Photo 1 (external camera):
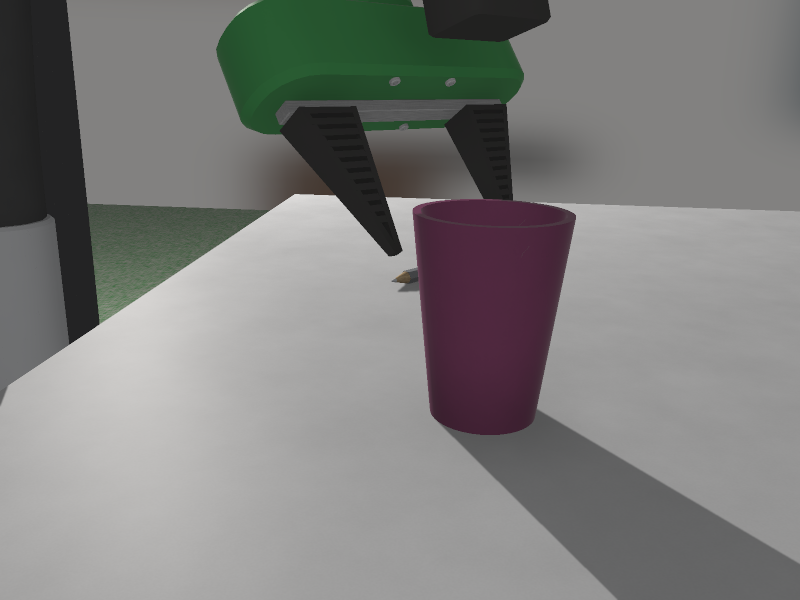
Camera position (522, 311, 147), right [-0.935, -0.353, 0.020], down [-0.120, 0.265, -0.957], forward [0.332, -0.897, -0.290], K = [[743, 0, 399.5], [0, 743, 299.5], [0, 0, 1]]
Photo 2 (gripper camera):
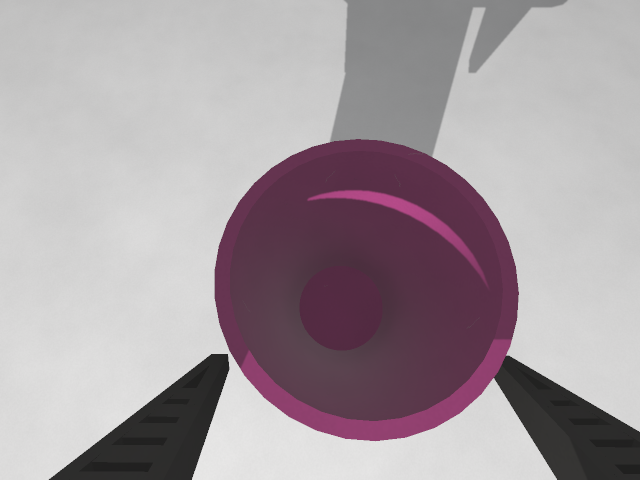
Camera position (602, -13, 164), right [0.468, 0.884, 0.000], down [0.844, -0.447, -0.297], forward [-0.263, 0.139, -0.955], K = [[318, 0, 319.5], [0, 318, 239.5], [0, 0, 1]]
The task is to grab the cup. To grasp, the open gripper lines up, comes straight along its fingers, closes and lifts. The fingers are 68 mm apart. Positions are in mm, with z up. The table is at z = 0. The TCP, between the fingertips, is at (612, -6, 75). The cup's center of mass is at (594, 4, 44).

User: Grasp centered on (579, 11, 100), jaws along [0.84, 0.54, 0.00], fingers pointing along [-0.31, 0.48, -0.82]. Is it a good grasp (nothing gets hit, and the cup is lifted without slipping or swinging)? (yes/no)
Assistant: no
